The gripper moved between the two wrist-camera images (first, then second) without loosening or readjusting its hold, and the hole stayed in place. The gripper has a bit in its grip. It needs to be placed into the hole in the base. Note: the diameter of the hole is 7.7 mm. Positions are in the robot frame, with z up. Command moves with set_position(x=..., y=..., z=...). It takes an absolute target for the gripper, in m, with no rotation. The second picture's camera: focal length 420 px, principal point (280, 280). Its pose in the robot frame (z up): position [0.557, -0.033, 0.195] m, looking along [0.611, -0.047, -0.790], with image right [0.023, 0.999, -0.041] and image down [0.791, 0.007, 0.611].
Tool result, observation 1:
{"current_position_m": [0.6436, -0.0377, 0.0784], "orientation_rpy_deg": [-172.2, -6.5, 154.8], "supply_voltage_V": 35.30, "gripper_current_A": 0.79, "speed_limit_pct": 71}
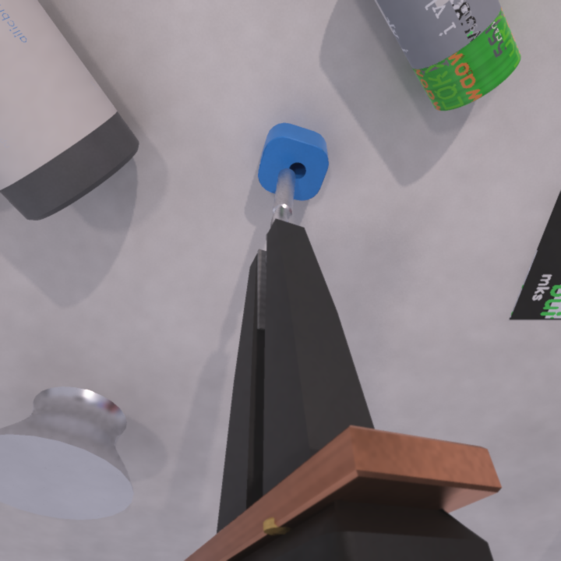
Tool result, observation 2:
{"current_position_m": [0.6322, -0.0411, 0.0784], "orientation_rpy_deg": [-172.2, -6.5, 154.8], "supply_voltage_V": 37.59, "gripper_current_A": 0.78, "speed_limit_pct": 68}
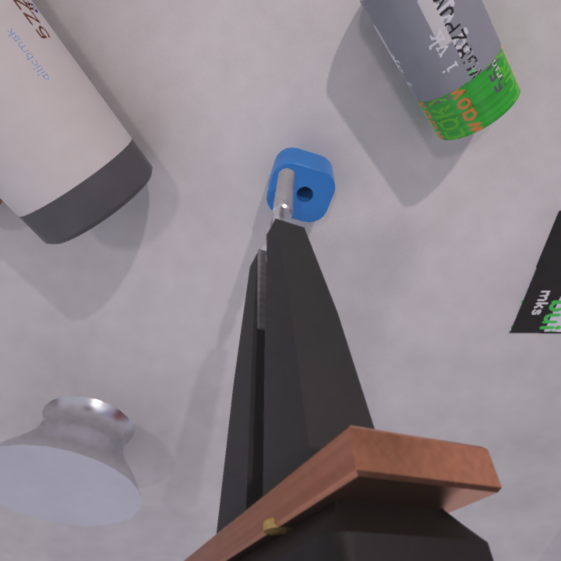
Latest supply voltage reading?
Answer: 37.59 V
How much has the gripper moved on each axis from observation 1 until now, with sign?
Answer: [-0.0114, -0.0034, 0.0000]
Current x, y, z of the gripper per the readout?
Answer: [0.6322, -0.0411, 0.0784]
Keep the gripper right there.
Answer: set_position(x=0.6322, y=-0.0411, z=0.0784)
